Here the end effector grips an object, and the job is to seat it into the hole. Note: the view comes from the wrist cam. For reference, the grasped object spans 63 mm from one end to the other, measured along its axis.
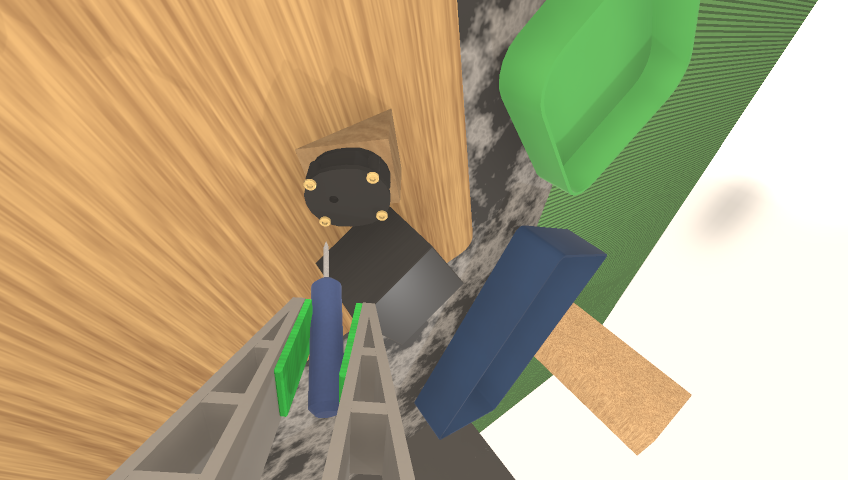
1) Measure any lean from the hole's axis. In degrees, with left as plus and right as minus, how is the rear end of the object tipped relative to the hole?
-8°
